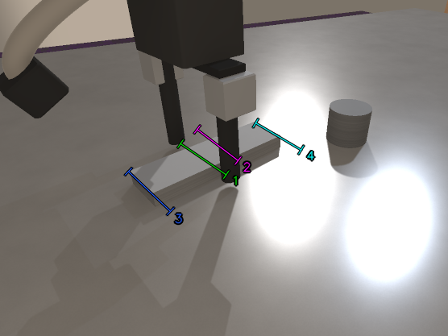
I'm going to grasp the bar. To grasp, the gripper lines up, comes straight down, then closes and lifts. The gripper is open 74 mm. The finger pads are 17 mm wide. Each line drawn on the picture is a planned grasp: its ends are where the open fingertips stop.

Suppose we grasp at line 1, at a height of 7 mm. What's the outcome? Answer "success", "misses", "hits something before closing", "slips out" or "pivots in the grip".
success
